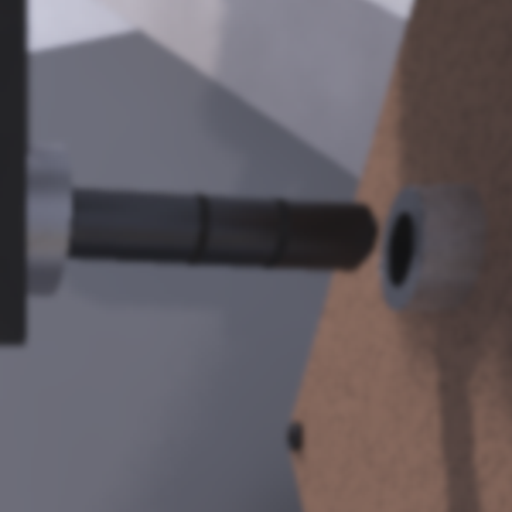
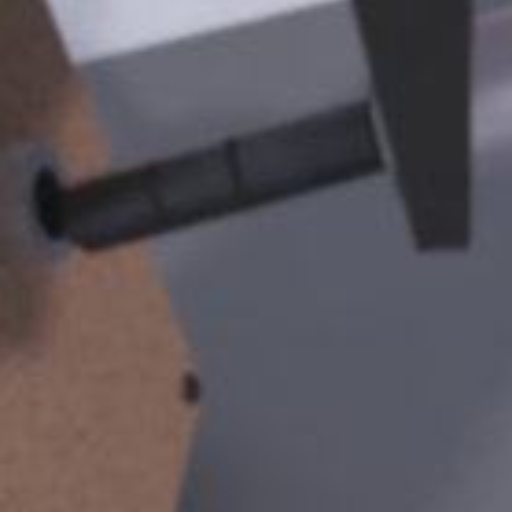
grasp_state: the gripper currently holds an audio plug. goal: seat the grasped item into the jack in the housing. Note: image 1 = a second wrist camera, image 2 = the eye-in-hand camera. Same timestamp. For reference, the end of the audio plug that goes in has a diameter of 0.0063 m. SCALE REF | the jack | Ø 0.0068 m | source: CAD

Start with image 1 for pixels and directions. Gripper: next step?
Swing the audio plug's back end 4° toward the bottom of the picture and 11° away from the viewer, pivoting on its leading end. Shift the audio plug 1 mm toward the bottom of the picture and 2 mm toward the viewer. Then push it straight in.
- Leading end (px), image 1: [365, 238]
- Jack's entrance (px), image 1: [401, 249]
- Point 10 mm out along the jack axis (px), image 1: [290, 253]
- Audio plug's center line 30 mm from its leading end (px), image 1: [55, 223]
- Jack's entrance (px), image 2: [50, 204]
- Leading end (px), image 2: [71, 223]
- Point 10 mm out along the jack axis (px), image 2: [154, 197]
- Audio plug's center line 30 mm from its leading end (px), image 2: [386, 131]
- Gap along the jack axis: 3 mm
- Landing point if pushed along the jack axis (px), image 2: [45, 225]
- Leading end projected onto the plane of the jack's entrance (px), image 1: [393, 237]
